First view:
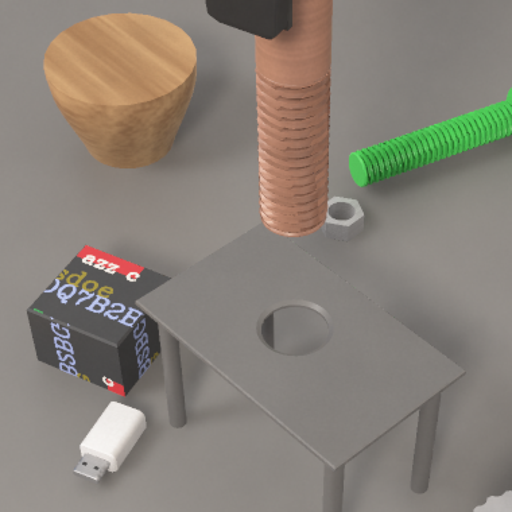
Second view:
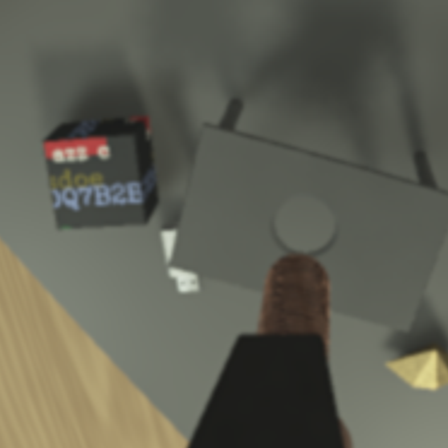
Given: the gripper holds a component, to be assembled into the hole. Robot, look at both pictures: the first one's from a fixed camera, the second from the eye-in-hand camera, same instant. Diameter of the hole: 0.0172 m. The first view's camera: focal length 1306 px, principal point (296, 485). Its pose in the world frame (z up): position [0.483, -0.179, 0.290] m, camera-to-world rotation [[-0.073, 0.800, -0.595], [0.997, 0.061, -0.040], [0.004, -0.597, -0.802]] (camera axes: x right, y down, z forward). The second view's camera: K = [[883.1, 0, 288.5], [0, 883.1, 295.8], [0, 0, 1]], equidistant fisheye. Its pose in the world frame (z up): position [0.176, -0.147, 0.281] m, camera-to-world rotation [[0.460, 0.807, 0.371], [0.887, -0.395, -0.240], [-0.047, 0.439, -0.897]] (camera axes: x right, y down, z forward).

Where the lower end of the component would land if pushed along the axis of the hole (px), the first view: (293, 326)
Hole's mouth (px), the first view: (295, 327)
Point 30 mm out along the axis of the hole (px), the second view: (301, 270)
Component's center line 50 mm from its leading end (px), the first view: (293, 25)
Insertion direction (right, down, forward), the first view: [0.00, 0.60, 0.80]
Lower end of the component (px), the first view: (293, 215)
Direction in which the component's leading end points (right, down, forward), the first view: [0.00, 0.59, 0.80]
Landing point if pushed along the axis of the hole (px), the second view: (302, 226)
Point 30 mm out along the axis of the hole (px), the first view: (295, 238)
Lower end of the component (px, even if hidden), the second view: (297, 281)
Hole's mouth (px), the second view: (304, 226)
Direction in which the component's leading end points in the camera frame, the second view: [0.05, -0.44, 0.90]
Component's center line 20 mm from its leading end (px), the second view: (294, 320)
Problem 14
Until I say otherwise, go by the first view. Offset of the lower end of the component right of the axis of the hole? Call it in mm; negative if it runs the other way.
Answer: -0.5
